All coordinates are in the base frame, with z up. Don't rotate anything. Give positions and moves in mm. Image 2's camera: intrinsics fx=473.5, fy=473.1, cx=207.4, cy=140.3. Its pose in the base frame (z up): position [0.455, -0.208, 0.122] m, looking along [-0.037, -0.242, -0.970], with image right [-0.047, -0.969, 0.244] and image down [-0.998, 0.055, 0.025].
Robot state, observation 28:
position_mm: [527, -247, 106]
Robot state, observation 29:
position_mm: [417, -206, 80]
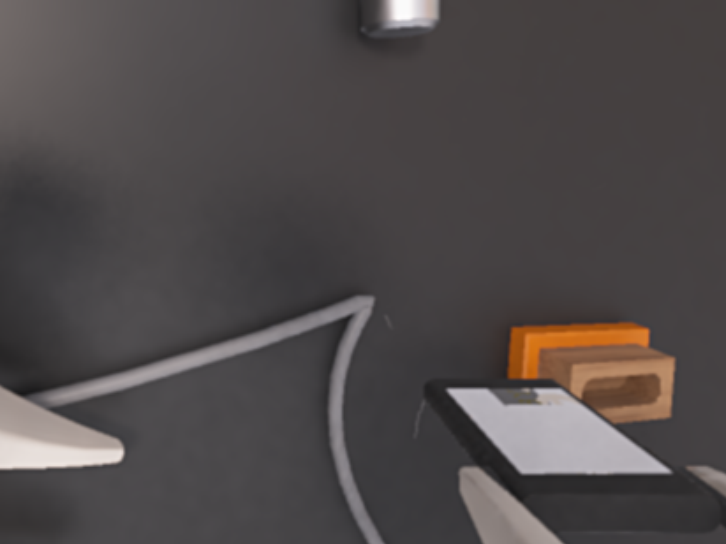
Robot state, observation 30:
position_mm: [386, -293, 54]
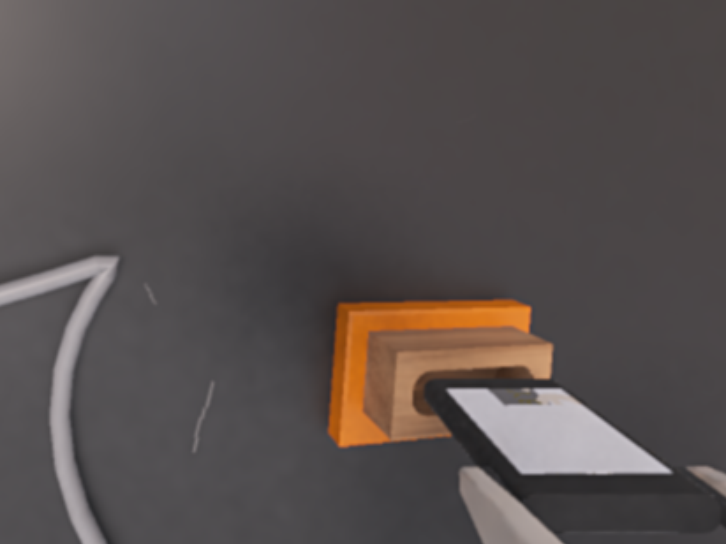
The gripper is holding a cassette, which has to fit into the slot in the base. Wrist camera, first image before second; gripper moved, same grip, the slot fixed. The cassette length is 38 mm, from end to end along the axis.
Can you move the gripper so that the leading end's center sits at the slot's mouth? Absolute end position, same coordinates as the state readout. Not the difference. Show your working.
Now at [386, -293, 54]
Move by [-3, -1, -6]
x: 386 - 3 = 383
y: -293 - 1 = -294
z: 54 - 6 = 48
So: [383, -294, 48]

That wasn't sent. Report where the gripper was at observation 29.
[417, -206, 80]
